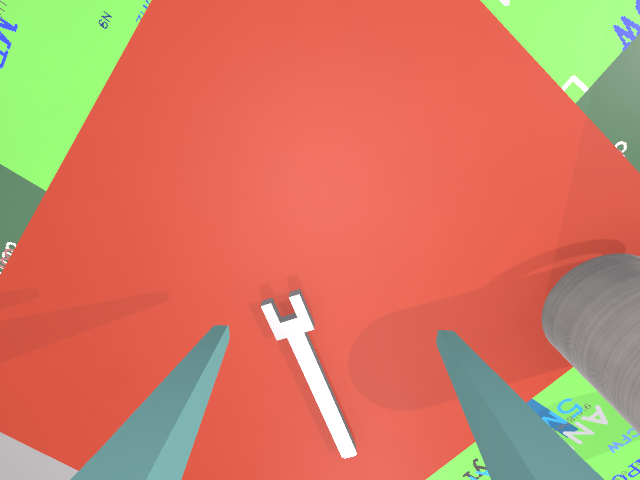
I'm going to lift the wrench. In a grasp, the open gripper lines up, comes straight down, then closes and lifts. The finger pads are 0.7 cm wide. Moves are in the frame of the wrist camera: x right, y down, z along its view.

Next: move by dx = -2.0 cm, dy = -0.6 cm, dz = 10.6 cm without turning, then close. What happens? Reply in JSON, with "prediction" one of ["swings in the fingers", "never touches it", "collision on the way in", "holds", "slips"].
{"prediction": "never touches it"}

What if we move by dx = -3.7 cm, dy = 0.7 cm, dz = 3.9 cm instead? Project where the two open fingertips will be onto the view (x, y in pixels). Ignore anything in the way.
(176, 324) and (339, 328)

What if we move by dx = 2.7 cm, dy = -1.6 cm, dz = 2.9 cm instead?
(300, 281) and (473, 285)
